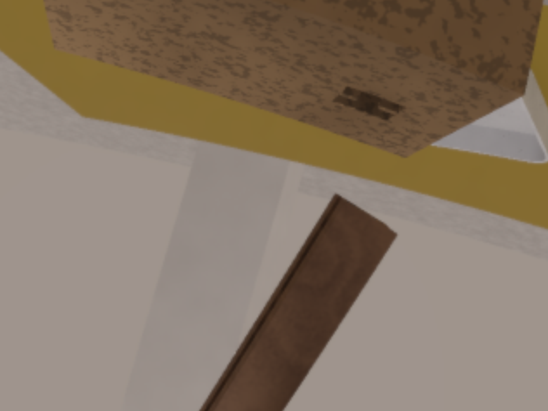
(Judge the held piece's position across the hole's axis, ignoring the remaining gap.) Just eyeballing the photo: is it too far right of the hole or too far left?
It's too far right.
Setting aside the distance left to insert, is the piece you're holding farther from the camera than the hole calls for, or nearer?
Nearer
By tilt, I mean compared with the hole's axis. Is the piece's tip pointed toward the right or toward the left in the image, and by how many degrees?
Toward the right, 16°
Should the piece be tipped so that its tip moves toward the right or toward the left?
Its tip should move toward the left.
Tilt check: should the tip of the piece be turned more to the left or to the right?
left
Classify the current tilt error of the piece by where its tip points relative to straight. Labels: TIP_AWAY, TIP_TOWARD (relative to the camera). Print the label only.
TIP_TOWARD
